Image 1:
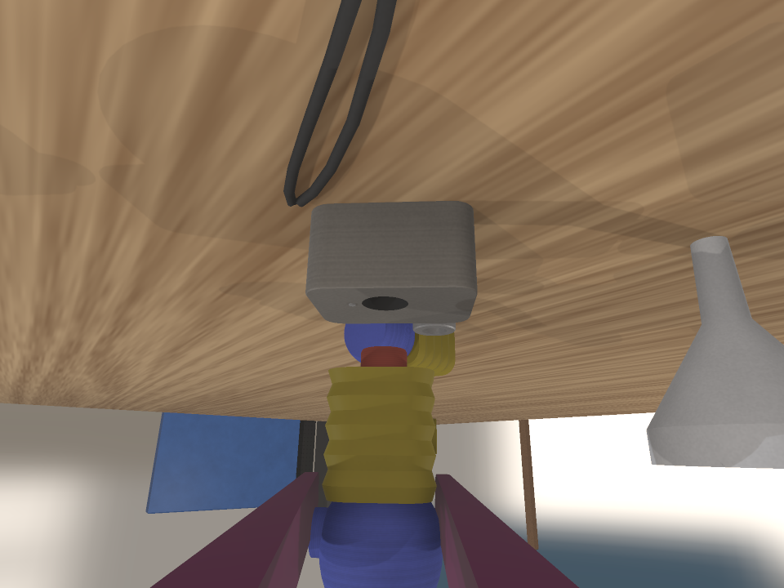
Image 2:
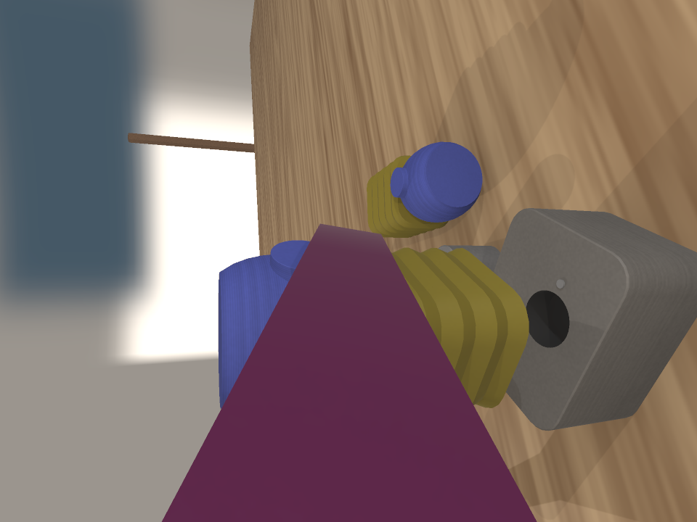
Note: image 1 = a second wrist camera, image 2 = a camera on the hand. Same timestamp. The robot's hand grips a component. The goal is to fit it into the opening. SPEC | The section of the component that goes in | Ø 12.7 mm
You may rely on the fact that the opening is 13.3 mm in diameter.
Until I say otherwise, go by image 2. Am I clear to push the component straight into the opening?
Yes. It's lined up and straight, so push it straight in.
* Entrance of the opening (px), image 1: [385, 303]
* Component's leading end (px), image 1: [384, 350]
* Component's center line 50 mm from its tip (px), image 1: [380, 554]
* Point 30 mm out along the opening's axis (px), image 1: [383, 411]
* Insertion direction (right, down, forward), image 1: [0.01, -0.95, 0.32]
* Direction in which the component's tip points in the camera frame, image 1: [0.01, -0.95, 0.32]
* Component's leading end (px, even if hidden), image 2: [497, 322]
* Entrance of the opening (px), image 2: [545, 318]
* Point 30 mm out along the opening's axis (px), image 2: [432, 325]
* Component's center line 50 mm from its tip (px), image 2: [271, 335]
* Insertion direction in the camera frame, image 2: [0.95, 0.00, 0.32]
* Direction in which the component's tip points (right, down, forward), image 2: [0.95, 0.00, 0.32]
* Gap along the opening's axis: 13.7 mm
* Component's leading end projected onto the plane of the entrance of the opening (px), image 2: [546, 319]
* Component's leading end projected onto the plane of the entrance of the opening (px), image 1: [385, 303]
